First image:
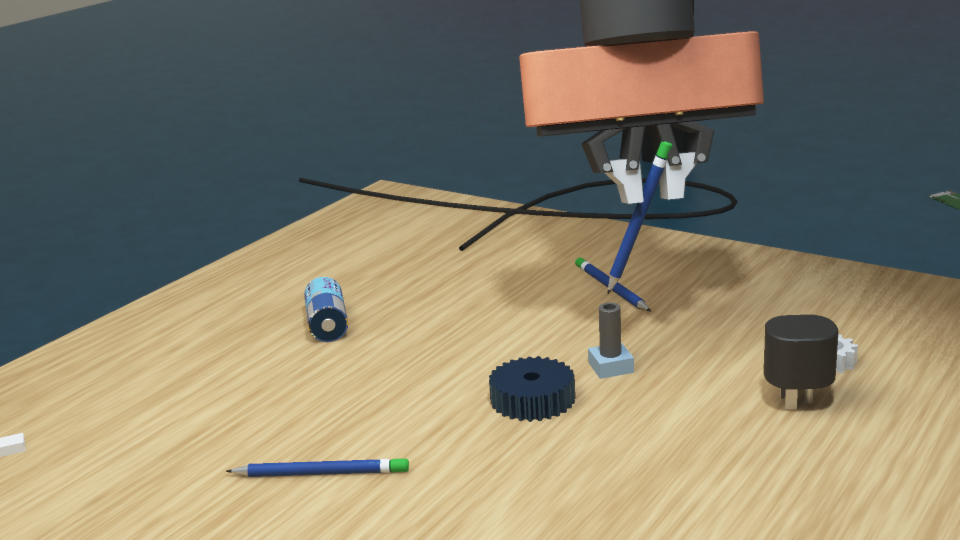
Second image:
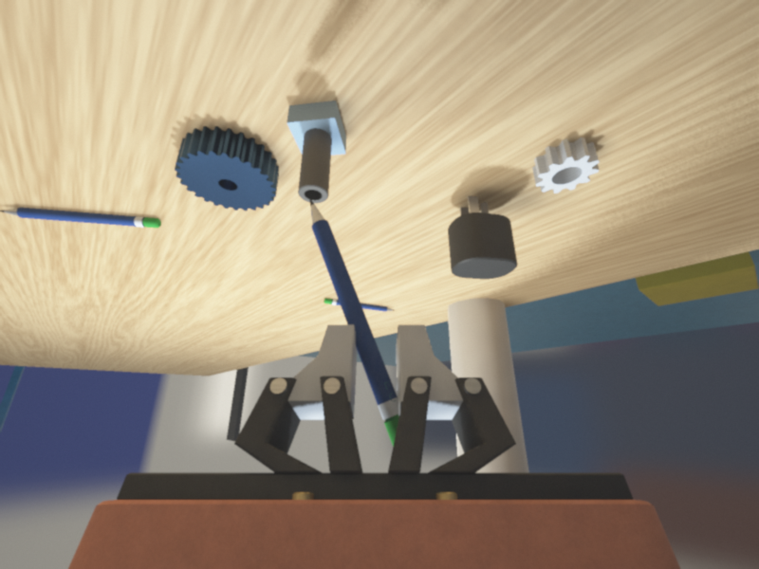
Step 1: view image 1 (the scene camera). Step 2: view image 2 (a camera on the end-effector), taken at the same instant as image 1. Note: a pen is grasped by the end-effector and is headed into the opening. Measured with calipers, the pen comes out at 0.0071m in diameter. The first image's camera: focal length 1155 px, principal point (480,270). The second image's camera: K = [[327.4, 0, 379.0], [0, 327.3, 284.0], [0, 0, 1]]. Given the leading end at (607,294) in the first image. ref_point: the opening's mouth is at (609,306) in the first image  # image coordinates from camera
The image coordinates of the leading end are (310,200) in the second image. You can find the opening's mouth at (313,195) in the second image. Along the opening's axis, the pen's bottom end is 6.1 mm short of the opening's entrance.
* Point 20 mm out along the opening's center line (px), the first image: (608,276)
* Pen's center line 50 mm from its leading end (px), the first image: (637,218)
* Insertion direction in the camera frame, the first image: [0.07, 0.91, 0.40]
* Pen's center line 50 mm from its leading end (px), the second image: (352,309)
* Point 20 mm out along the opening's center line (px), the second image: (309,236)
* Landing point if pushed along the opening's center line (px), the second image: (311,187)
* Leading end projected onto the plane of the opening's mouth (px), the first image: (608,303)
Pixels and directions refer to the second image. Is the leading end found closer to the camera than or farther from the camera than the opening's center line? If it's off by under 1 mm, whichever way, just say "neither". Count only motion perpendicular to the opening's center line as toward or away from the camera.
Closer
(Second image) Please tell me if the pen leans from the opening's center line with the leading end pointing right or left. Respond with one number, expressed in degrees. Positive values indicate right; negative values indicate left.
-21
